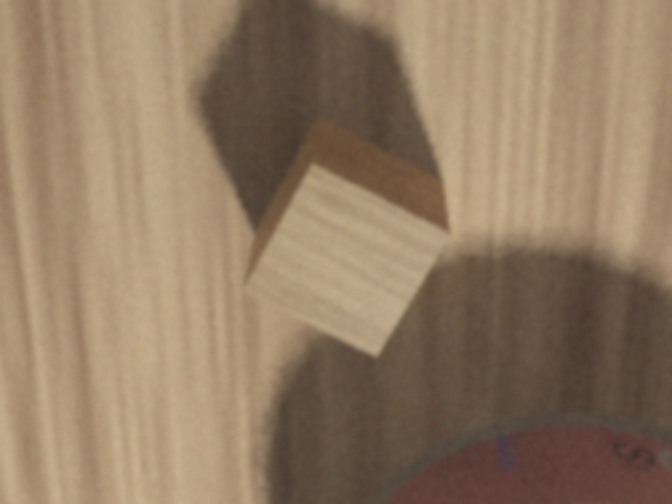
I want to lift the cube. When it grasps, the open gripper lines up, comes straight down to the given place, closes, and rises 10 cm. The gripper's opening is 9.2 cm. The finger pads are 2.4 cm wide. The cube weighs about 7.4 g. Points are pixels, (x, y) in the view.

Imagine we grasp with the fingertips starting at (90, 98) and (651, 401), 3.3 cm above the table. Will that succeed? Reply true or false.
false
